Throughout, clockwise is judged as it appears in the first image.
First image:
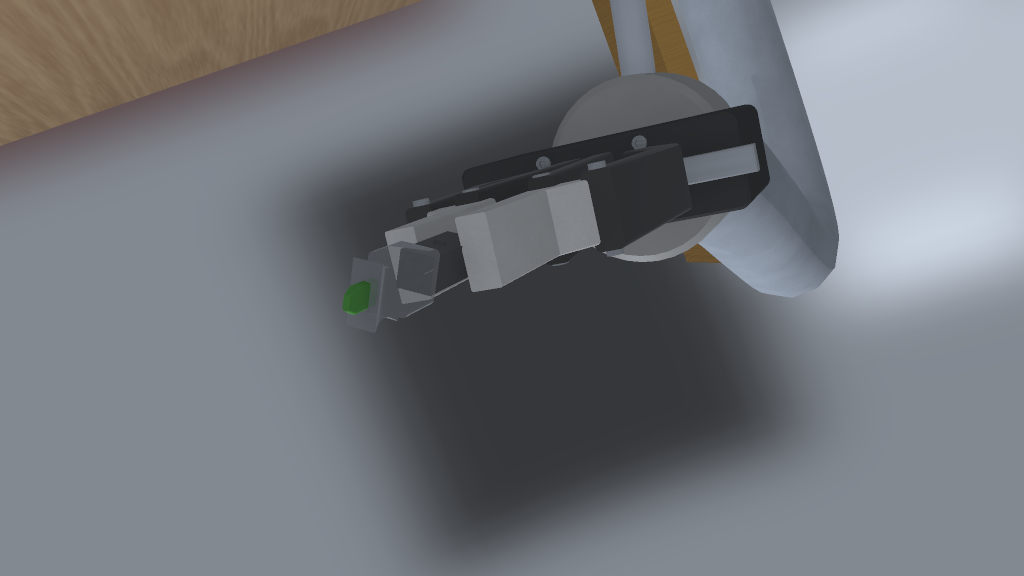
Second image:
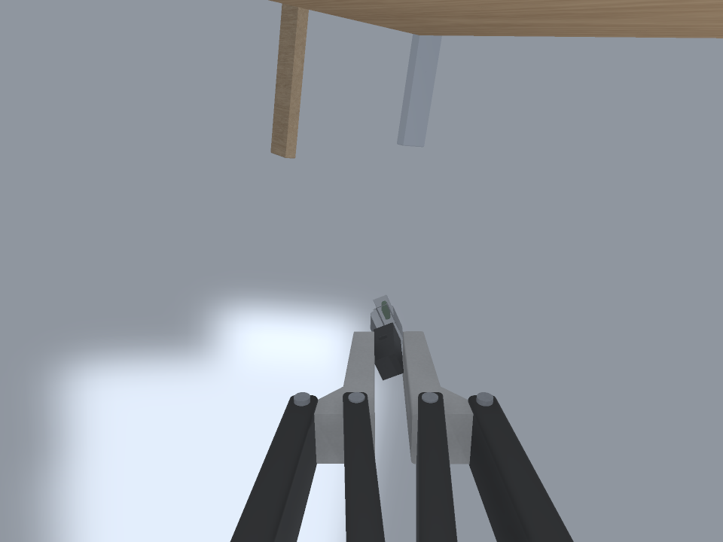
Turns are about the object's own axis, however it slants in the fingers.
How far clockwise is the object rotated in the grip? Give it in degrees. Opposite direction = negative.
22.8
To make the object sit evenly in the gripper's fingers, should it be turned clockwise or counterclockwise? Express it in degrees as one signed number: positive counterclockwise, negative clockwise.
22.8
